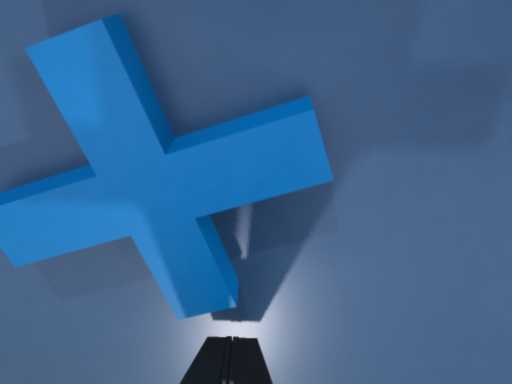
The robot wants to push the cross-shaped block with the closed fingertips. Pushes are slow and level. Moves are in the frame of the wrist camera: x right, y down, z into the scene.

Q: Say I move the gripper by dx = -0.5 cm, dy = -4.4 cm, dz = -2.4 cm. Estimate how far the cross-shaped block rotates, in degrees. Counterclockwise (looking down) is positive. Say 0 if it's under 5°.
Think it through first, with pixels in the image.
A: The push goes from (232, 346) to (209, 221).
In the image, it goes mostly up.
The center of mass is at (152, 187).
The push's line passes right of the center of mass.
Pushing up, right of the center of mass, turns it counterclockwise.
Answer: 9
